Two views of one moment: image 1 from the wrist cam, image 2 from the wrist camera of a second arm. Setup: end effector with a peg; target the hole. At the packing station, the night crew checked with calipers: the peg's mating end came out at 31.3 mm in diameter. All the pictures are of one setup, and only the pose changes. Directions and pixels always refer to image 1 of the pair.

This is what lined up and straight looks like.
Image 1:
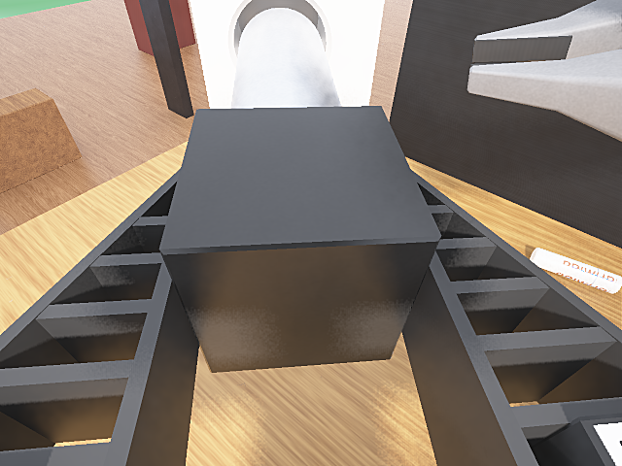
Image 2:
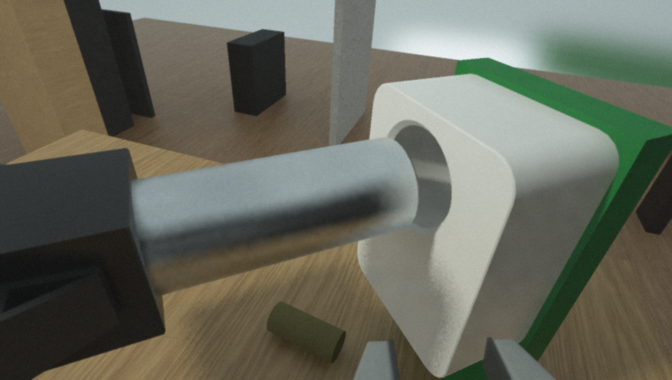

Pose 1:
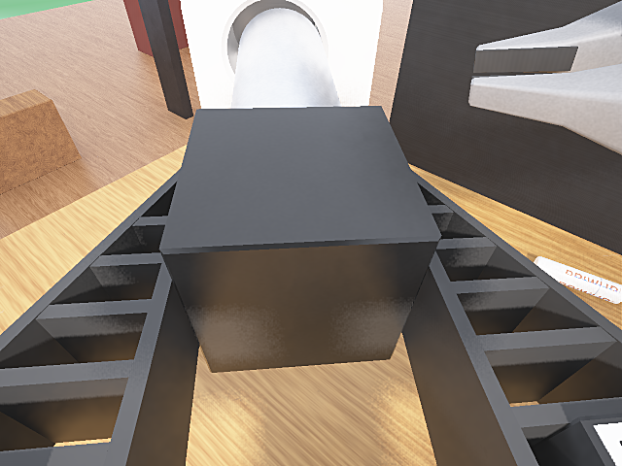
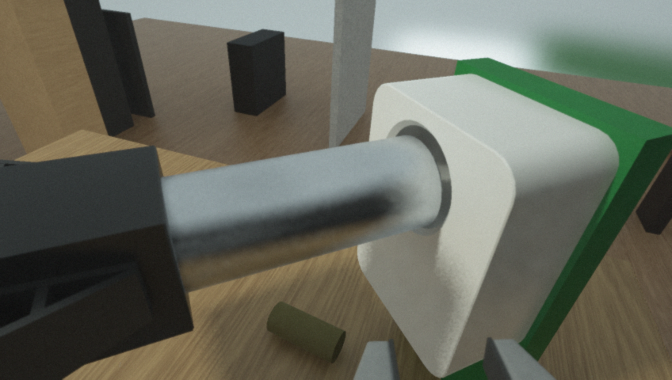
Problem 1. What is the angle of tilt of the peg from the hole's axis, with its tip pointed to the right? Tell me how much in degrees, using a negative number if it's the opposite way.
0

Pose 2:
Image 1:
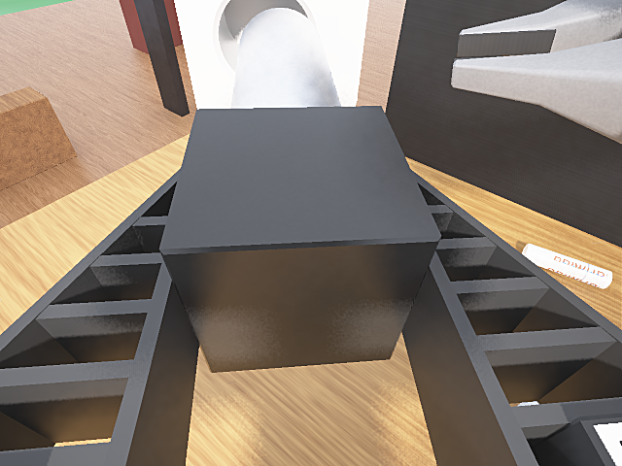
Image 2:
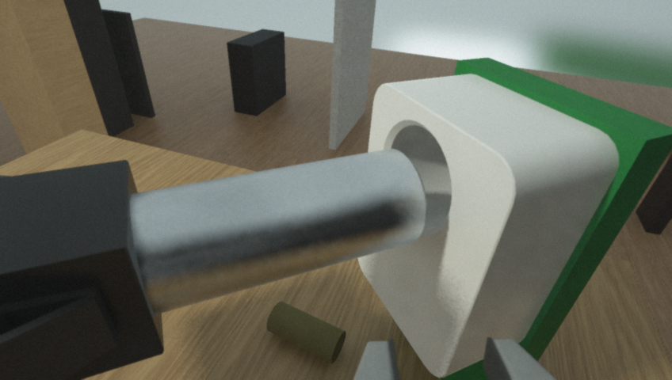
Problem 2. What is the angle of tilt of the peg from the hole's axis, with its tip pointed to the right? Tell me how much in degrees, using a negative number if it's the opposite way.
+1

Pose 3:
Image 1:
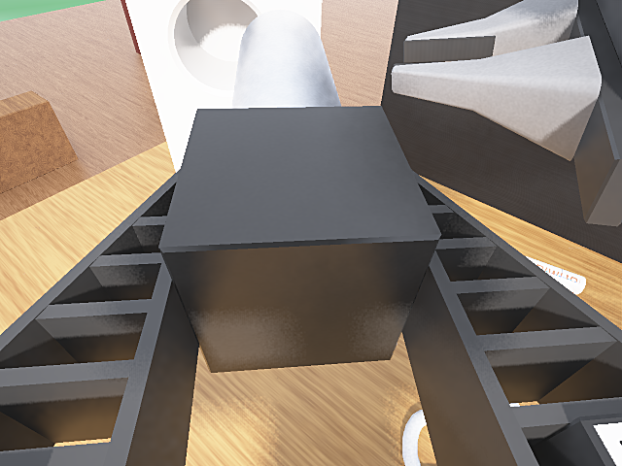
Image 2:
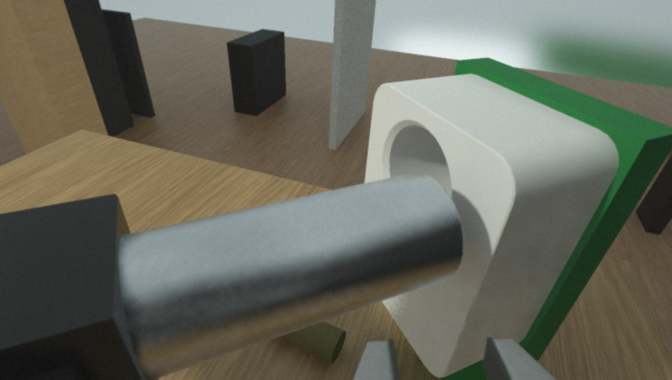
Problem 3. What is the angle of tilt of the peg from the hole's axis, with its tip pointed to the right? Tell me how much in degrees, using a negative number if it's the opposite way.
0

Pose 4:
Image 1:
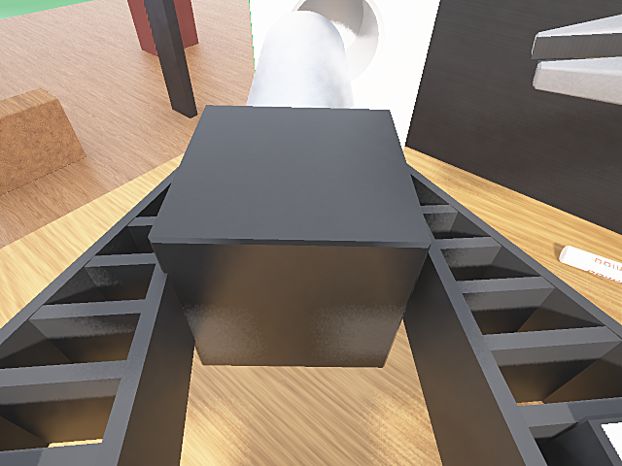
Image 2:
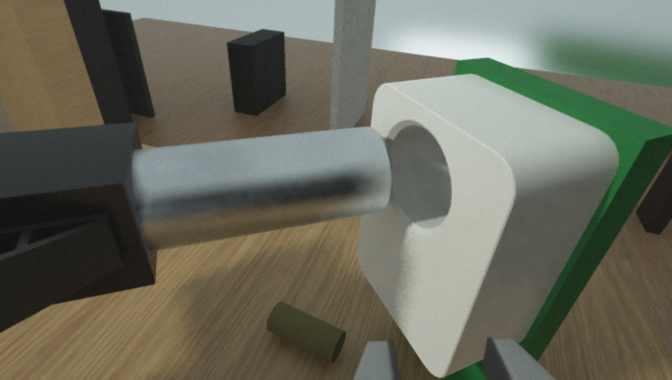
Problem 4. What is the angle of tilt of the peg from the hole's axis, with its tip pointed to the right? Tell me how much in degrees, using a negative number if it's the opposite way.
+5

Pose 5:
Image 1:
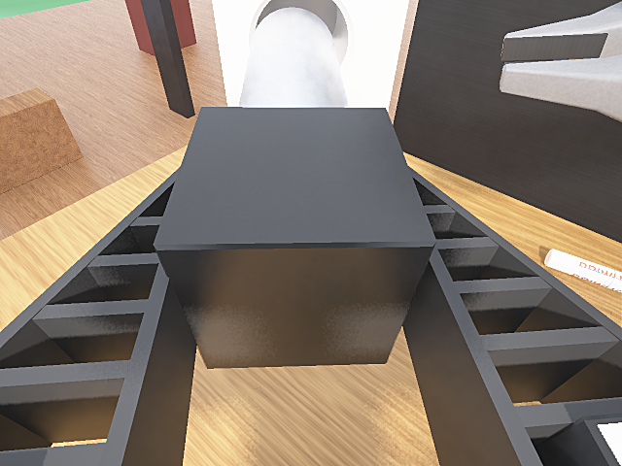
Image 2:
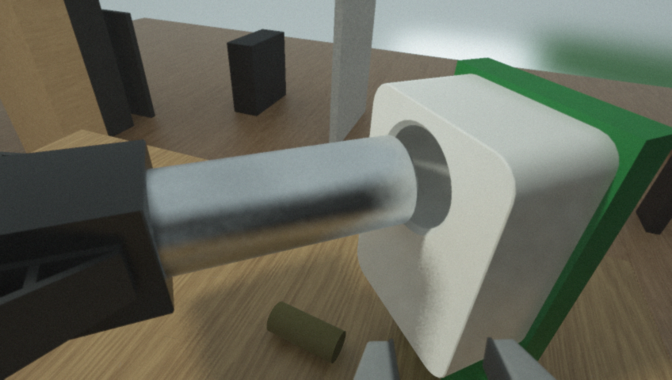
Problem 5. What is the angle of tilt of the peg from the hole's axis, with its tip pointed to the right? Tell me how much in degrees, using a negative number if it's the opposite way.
+3
